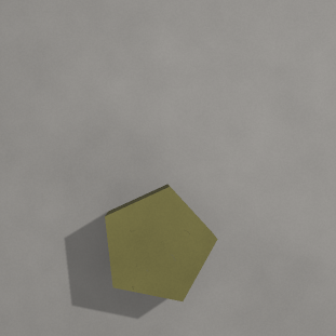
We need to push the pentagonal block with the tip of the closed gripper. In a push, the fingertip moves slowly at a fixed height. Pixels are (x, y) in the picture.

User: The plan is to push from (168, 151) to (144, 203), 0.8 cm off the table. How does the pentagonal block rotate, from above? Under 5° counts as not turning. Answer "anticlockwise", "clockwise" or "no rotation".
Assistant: anticlockwise
